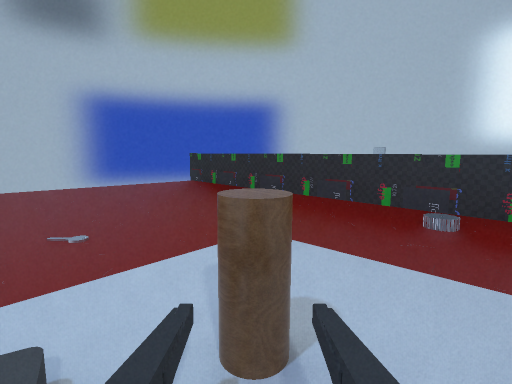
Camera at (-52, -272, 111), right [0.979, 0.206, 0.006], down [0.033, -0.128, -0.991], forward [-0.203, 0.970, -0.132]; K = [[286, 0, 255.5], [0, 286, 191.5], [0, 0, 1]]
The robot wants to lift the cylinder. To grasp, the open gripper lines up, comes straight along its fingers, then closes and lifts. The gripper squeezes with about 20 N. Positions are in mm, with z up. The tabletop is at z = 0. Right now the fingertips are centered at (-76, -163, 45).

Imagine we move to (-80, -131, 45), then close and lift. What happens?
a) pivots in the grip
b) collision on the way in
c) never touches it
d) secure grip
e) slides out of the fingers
d
